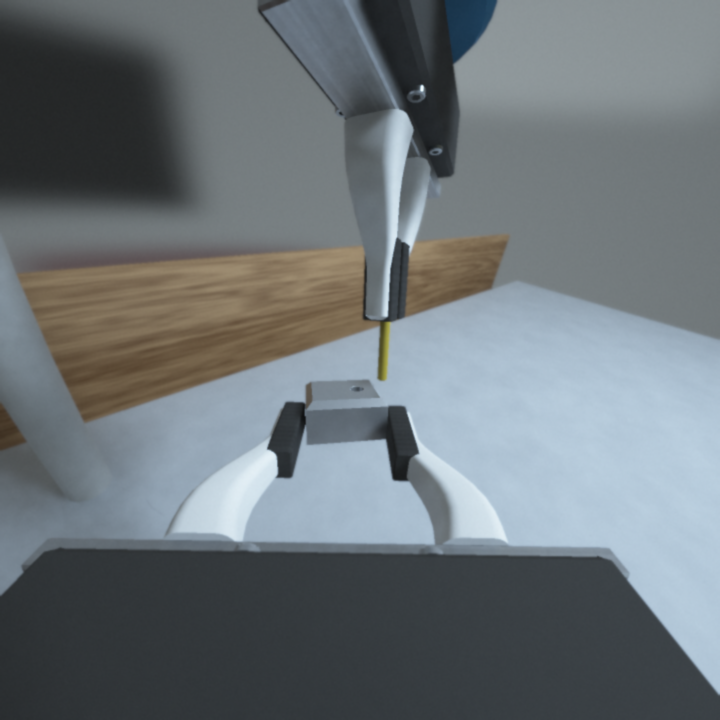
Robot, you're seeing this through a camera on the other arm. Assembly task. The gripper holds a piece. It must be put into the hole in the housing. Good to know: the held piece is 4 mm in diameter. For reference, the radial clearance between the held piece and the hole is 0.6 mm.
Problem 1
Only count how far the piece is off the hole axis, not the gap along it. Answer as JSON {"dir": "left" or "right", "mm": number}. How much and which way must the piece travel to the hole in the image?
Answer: {"dir": "left", "mm": 10.1}
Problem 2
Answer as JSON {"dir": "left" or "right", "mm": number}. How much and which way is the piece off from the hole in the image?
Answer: {"dir": "right", "mm": 10.1}
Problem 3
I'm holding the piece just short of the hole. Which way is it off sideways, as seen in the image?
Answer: Right.
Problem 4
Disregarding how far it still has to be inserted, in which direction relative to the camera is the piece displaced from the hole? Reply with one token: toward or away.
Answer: away
